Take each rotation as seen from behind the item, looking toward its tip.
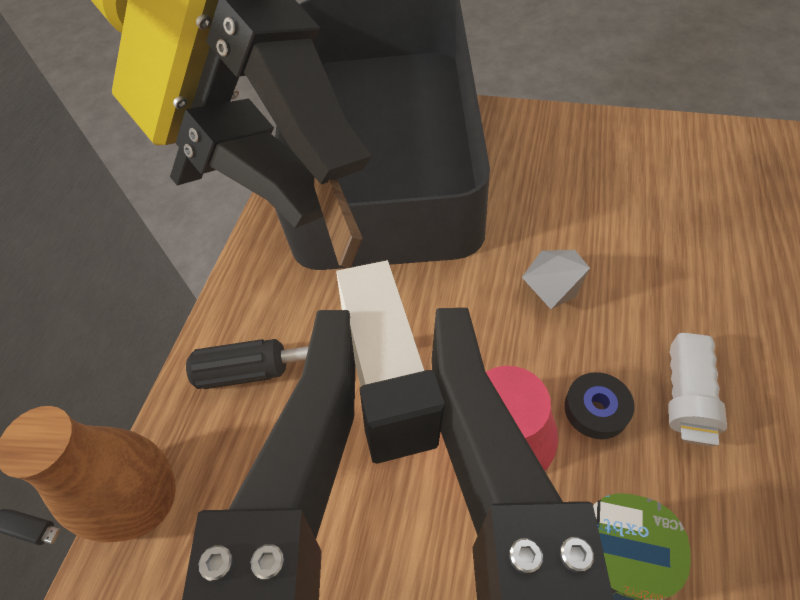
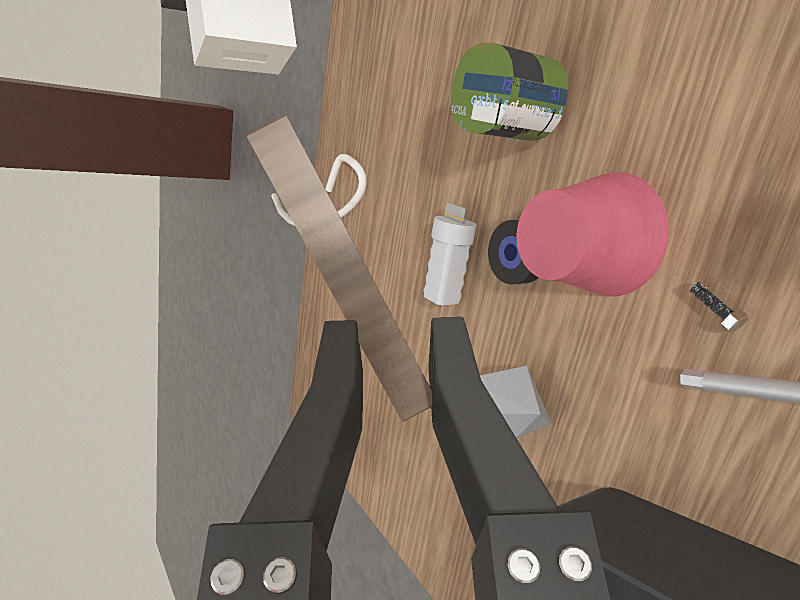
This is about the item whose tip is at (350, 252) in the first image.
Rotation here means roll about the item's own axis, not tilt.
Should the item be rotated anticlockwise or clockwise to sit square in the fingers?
anticlockwise
